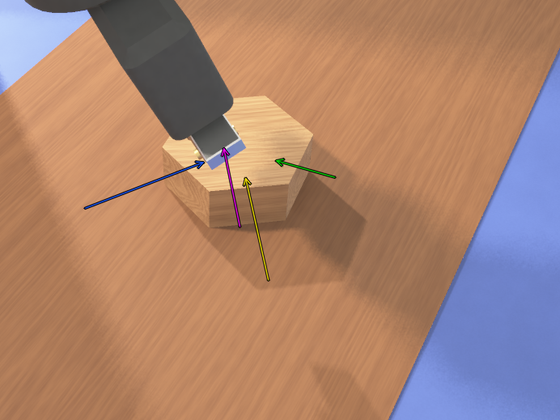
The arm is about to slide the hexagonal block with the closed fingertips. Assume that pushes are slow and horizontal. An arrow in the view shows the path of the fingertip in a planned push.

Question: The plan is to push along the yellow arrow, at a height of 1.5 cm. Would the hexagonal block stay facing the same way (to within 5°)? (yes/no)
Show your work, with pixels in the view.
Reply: The push goes from (268, 280) to (245, 178).
In the view, it goes mostly up.
The center of mass is at (238, 159). Projected to the push's height, it's at (238, 154).
The push's line passes through the center of mass.
Pushing up, through the center of mass, slides it with almost no turn.
Answer: yes
